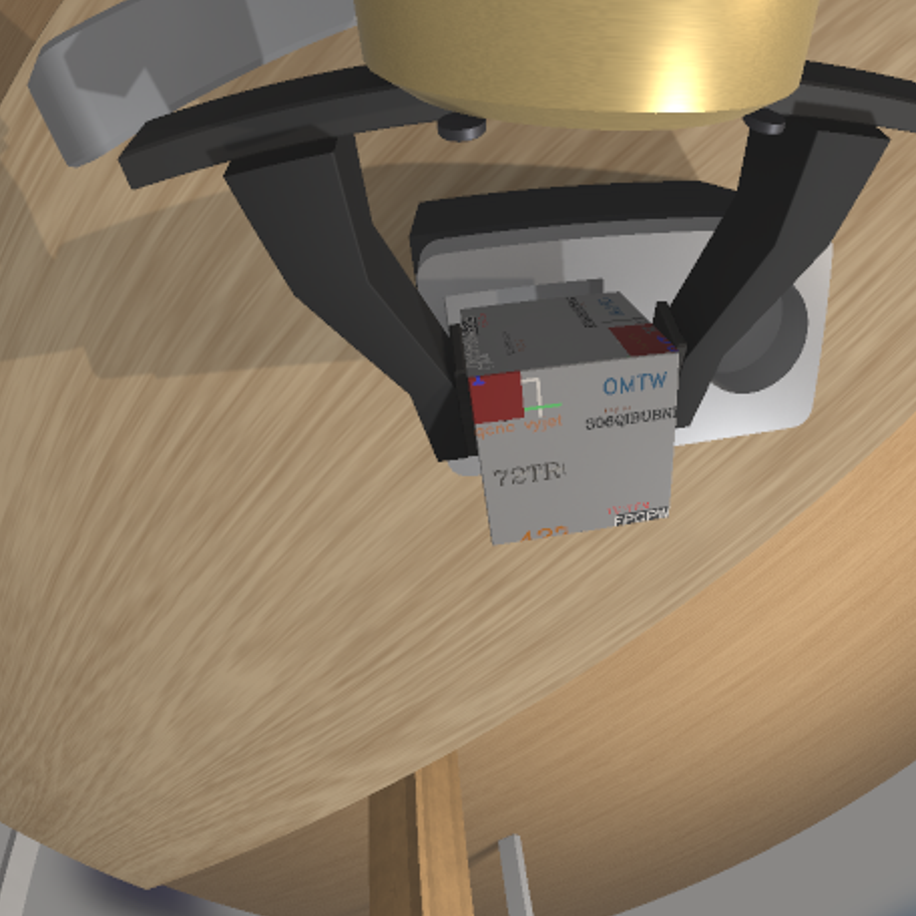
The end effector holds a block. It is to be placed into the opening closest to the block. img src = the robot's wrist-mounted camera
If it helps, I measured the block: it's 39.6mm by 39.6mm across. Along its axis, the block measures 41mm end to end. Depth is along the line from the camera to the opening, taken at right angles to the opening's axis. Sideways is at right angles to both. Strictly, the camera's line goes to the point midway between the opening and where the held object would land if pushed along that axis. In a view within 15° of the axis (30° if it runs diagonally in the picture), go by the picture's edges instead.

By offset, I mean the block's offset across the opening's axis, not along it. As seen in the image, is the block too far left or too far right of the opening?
Too far right
